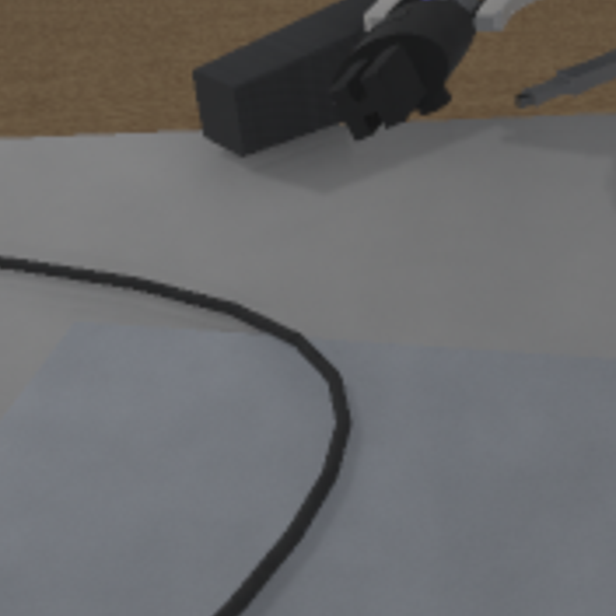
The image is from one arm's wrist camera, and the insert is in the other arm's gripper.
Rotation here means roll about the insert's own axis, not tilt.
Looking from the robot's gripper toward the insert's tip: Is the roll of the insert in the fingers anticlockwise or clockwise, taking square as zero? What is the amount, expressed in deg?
24 degrees clockwise
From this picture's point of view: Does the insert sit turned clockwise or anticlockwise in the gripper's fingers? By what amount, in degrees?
24 degrees anticlockwise
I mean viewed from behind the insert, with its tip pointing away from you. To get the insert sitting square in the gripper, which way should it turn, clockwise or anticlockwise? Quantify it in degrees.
24 degrees anticlockwise
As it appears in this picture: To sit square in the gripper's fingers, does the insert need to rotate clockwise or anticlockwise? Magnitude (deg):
24 degrees clockwise
